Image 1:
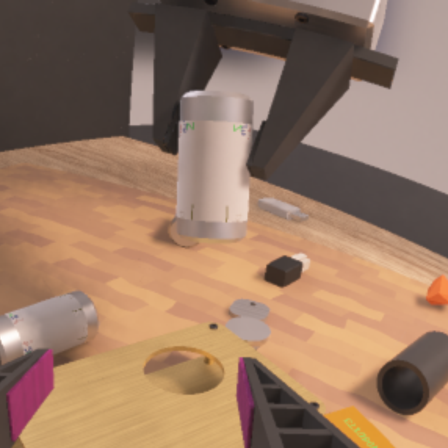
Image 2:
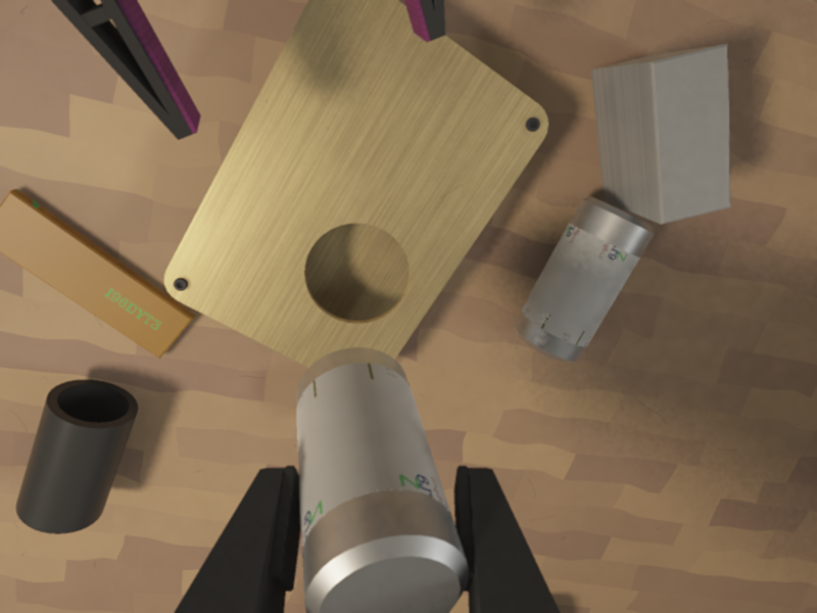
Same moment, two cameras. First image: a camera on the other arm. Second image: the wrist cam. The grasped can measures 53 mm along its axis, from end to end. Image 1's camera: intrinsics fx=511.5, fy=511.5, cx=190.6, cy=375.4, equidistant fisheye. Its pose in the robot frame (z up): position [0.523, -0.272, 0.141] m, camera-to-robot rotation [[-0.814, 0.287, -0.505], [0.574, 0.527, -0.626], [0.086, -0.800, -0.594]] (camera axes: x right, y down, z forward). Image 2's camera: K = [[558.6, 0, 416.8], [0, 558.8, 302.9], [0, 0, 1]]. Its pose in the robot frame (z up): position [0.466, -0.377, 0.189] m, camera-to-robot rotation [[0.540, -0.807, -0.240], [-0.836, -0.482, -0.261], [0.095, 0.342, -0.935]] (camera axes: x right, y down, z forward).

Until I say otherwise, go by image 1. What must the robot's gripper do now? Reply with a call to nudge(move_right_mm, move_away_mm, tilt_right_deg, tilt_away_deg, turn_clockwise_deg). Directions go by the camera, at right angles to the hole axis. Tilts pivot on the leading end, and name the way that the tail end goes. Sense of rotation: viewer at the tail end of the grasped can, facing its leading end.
nudge(-4.9, -10.5, 3, -11, 0)
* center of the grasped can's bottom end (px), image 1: (210, 238)
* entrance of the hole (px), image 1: (184, 368)
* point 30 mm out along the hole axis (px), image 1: (190, 302)
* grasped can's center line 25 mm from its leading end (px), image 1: (214, 170)
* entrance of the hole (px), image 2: (357, 274)
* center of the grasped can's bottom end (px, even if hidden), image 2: (352, 388)
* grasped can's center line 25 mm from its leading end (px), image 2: (366, 468)
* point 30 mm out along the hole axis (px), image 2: (357, 308)
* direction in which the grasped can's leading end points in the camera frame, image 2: [-0.21, -0.49, 0.85]
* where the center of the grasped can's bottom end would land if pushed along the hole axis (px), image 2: (354, 309)
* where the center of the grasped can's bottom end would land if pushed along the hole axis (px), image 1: (197, 355)
